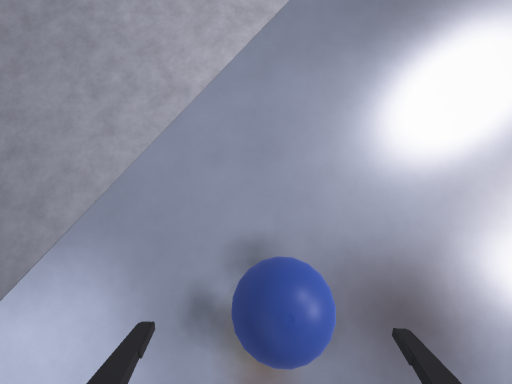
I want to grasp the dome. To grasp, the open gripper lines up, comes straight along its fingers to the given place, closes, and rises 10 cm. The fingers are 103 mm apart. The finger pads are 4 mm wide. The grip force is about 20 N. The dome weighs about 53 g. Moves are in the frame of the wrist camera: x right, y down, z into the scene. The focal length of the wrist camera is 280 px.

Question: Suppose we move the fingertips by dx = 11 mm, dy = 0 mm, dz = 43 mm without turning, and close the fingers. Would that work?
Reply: No.
